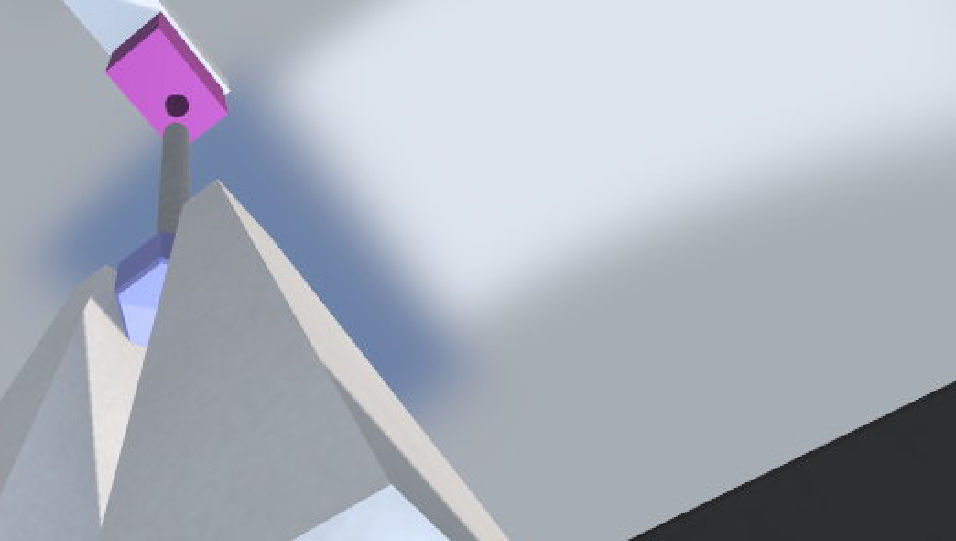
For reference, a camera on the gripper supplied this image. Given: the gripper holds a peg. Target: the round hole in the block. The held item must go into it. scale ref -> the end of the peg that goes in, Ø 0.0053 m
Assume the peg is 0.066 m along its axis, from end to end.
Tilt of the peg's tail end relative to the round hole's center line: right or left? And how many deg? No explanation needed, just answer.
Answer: 0°

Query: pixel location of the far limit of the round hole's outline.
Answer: [176, 117]

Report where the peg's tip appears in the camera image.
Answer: [176, 133]

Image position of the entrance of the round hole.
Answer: [176, 105]

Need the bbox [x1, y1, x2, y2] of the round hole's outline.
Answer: [164, 93, 189, 117]

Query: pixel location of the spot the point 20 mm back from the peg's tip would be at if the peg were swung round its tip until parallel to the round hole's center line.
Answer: [175, 170]

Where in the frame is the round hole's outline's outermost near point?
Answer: [177, 93]

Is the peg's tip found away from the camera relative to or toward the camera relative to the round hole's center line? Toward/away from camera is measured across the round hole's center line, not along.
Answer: toward

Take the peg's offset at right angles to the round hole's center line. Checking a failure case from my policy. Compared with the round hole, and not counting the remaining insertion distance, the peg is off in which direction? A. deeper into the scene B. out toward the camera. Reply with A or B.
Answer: B

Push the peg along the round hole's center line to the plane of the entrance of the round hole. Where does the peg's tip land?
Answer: [177, 85]

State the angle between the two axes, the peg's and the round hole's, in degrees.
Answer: 0°

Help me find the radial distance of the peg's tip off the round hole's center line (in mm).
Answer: 5 mm
